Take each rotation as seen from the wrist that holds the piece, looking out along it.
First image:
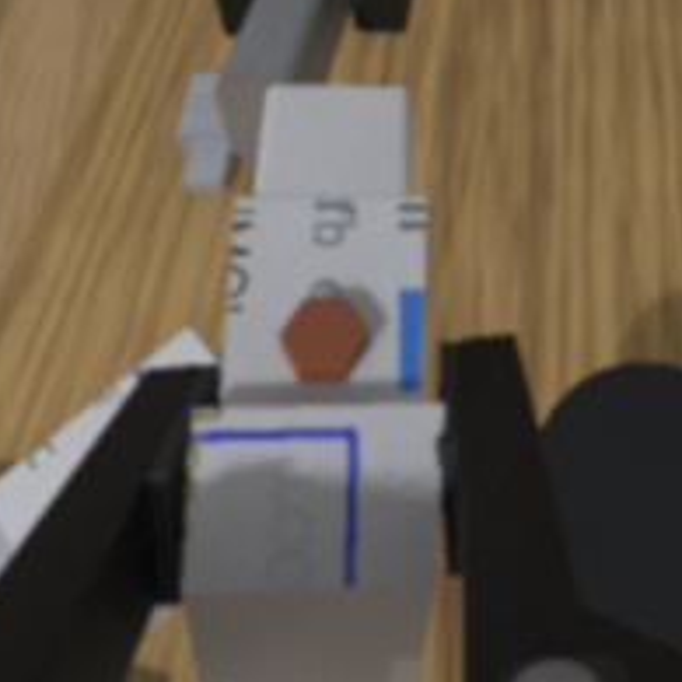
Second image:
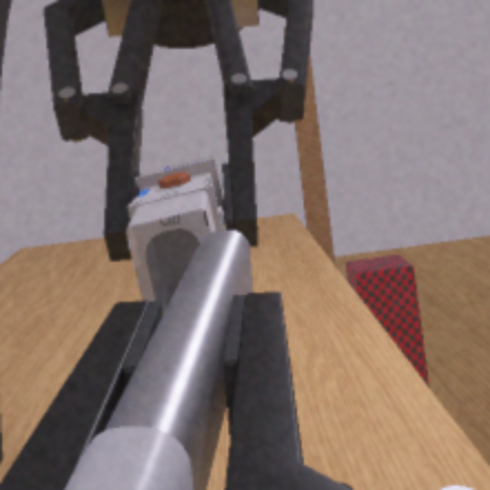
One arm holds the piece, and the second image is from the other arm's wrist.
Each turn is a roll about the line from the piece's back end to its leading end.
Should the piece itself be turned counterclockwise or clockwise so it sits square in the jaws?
Counterclockwise
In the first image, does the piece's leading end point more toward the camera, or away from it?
Away
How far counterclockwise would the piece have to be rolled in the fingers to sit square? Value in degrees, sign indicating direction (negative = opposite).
8
